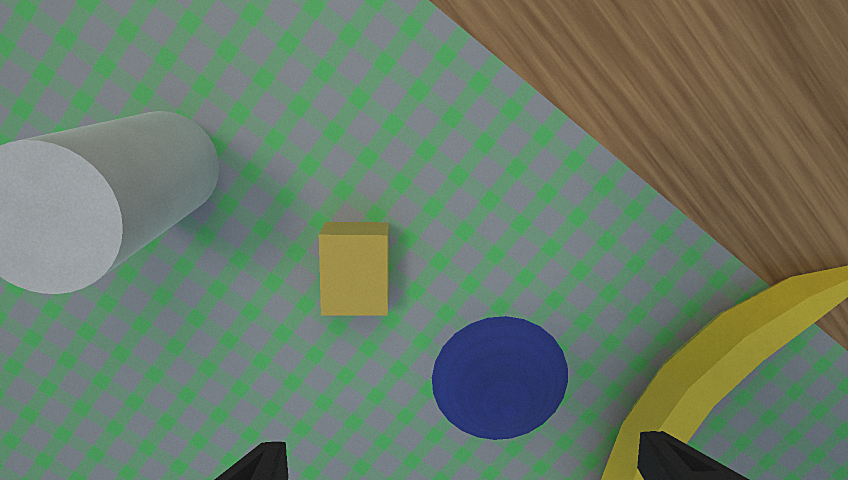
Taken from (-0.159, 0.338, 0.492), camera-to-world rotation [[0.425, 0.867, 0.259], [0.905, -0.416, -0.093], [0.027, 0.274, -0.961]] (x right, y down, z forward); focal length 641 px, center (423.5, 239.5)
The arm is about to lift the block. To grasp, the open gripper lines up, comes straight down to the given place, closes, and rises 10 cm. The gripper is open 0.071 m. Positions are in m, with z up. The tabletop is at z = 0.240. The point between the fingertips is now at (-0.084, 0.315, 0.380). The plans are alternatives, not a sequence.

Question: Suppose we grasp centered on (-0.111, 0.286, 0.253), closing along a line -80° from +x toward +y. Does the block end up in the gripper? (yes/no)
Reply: no

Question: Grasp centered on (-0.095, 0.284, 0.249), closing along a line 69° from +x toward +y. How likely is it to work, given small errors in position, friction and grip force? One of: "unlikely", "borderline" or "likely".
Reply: likely

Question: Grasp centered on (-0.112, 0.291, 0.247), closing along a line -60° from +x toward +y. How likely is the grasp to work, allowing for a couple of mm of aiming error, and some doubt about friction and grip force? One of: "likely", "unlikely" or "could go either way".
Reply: unlikely

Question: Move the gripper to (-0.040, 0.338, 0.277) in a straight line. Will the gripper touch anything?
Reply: No.

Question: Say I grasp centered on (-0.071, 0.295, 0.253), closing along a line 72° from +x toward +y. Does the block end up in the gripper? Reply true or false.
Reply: false

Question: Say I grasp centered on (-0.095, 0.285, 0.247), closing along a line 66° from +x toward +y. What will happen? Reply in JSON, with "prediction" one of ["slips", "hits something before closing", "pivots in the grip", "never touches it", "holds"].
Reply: {"prediction": "holds"}
